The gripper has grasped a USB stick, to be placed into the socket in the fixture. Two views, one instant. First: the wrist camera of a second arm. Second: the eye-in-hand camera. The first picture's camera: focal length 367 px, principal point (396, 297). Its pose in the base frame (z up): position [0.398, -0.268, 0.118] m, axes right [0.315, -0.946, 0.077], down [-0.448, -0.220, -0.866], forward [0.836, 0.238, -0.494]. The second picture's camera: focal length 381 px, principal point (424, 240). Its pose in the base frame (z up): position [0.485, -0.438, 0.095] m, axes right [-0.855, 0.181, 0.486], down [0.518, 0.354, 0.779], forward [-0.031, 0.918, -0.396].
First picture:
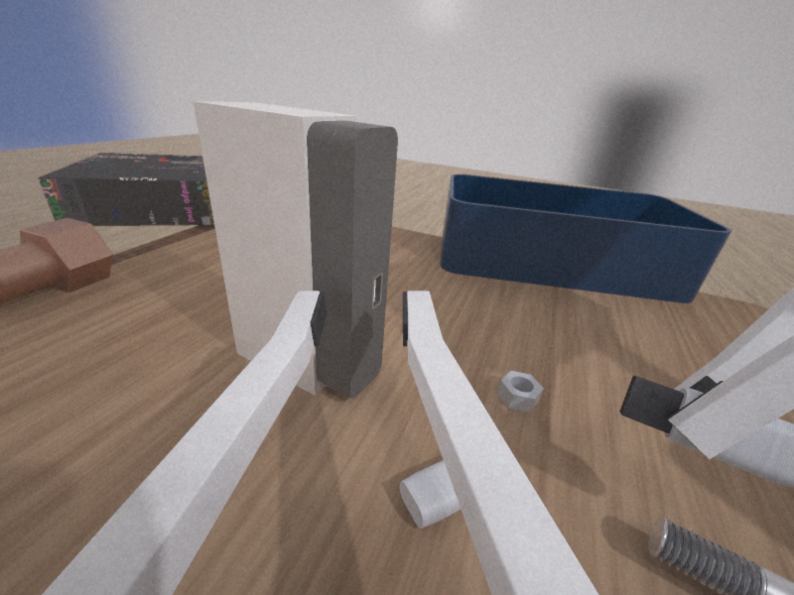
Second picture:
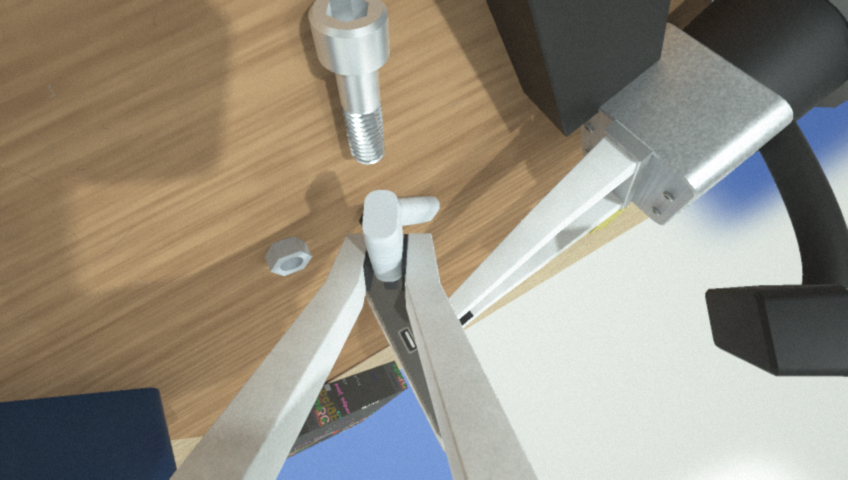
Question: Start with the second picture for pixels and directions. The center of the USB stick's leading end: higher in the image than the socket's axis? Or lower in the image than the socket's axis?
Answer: Higher

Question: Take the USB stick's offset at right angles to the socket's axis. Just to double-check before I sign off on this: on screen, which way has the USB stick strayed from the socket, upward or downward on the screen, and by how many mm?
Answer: Upward, 4.0 mm

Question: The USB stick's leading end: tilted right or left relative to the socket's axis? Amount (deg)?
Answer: 0 degrees

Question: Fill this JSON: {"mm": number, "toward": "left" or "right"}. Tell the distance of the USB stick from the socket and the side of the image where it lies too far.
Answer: {"mm": 2.6, "toward": "left"}

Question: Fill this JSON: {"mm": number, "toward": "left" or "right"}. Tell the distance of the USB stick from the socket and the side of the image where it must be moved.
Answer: {"mm": 2.6, "toward": "right"}

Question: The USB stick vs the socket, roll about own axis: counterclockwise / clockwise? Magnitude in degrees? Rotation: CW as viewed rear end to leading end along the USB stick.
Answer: Clockwise, 29 degrees

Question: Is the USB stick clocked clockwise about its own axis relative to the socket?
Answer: Yes

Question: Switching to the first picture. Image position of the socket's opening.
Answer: (377, 290)

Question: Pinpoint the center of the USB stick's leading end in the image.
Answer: (627, 394)

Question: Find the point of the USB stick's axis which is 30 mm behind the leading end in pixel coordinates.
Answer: (756, 442)

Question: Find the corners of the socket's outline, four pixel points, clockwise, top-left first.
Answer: (374, 278), (381, 274), (379, 302), (373, 307)

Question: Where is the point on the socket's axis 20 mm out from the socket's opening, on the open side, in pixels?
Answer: (423, 307)

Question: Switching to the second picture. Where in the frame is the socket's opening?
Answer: (408, 339)

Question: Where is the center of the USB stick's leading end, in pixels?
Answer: (392, 273)

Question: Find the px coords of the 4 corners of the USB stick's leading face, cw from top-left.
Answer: (386, 258), (399, 258), (398, 289), (385, 289)

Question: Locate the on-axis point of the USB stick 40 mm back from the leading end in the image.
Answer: (380, 215)

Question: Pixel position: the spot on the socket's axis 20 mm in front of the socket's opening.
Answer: (407, 331)

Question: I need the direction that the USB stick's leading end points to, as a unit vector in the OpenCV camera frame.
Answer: [0.00, 0.45, 0.89]

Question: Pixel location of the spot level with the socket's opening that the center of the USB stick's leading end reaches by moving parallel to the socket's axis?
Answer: (404, 332)

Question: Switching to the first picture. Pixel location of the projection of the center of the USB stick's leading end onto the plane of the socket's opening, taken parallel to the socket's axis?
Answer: (377, 301)

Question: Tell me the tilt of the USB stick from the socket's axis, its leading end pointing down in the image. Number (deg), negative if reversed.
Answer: 0
